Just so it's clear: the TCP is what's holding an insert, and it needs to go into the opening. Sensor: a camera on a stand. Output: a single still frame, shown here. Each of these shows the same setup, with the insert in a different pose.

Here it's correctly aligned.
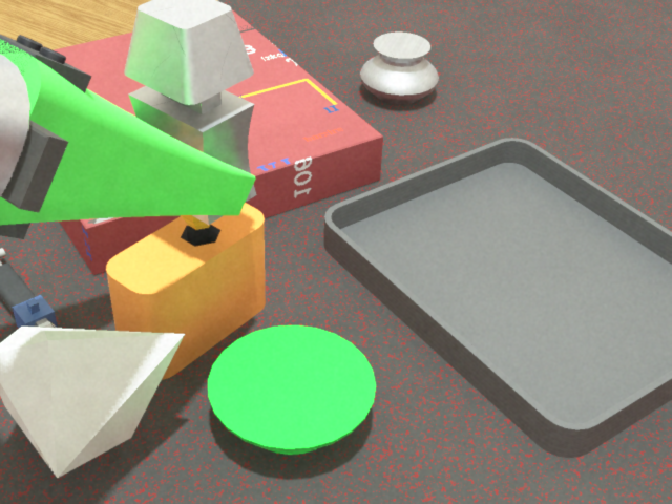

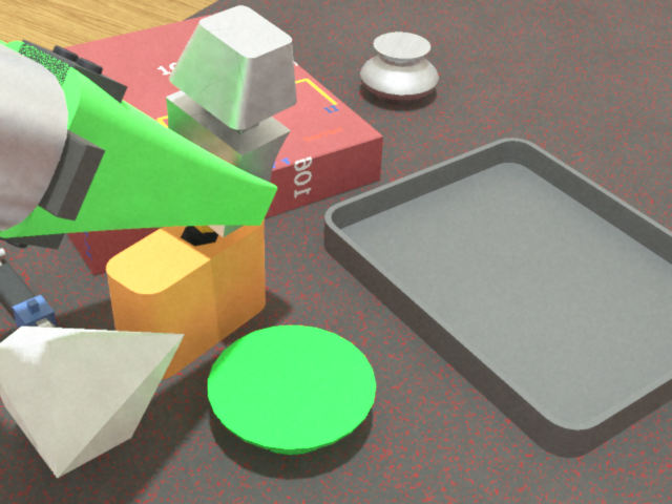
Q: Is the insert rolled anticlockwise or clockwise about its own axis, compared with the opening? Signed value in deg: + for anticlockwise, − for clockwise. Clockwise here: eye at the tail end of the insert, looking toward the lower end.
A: 0
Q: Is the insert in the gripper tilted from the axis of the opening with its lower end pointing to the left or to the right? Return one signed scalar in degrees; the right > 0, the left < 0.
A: -11

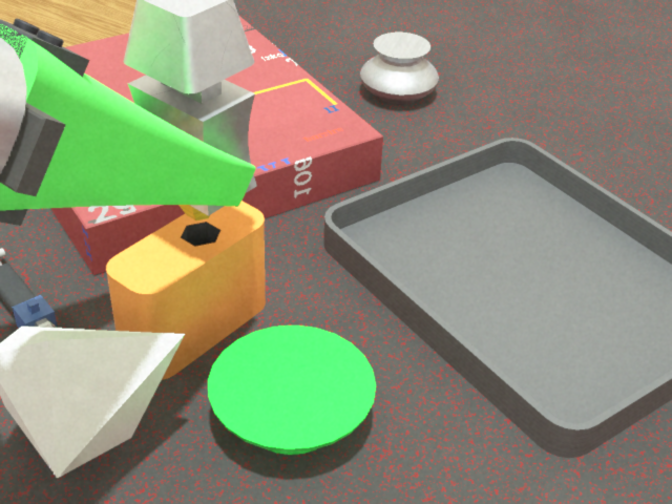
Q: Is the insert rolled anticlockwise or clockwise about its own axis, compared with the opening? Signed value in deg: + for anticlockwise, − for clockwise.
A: 0
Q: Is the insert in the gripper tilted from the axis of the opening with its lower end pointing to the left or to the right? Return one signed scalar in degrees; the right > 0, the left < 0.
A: 0
